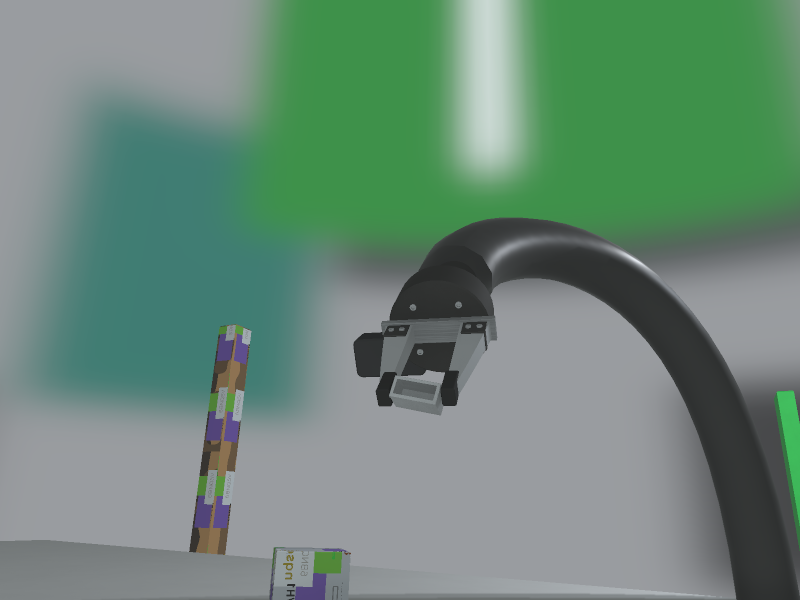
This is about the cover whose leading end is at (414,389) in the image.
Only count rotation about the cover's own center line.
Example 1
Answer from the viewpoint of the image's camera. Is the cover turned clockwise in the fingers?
Yes
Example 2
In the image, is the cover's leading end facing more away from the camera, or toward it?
Toward
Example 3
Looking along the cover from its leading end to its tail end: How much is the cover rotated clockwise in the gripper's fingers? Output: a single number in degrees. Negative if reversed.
+12
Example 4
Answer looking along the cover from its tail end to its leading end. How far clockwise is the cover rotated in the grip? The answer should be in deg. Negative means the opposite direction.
-12
